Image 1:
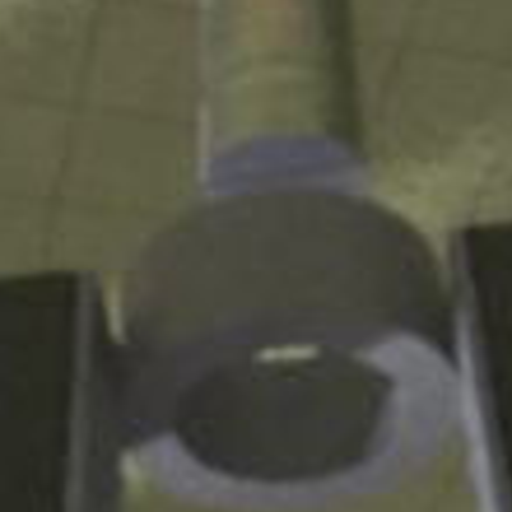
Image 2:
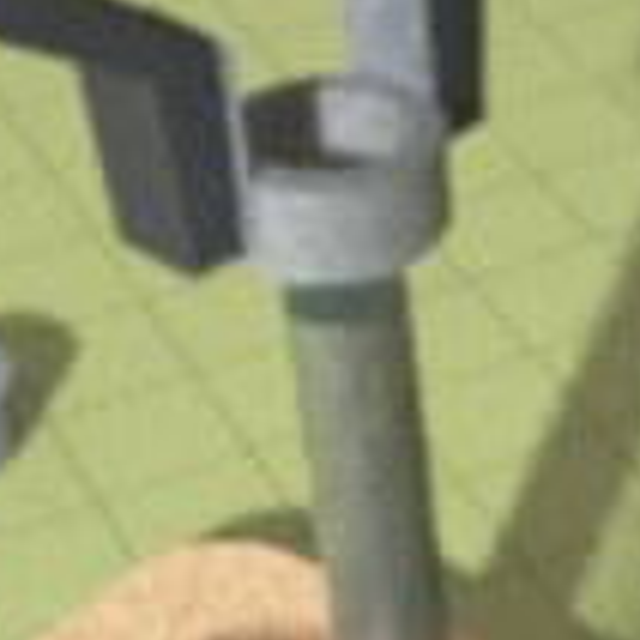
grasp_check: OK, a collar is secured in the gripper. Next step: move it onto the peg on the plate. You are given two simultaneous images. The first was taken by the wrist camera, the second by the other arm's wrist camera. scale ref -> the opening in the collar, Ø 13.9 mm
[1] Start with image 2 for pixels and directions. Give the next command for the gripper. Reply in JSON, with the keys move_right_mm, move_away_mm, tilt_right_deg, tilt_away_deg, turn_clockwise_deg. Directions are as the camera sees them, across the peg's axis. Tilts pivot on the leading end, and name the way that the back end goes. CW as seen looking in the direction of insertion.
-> {"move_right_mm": -0.1, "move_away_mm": 0.9, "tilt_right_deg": -1, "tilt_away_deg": -1, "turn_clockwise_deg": 0}
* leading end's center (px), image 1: x=282, y=292
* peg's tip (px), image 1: x=284, y=190
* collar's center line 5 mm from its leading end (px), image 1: x=287, y=358
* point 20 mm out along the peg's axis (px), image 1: x=295, y=453
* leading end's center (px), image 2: x=337, y=222
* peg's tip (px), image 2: x=345, y=290
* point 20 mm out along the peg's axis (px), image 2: x=320, y=100
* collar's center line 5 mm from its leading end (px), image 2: x=332, y=174
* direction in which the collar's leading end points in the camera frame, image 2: [-0.01, 0.85, 0.52]
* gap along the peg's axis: 0.8 cm
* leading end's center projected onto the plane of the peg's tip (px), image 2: x=347, y=295
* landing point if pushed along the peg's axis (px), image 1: x=279, y=198
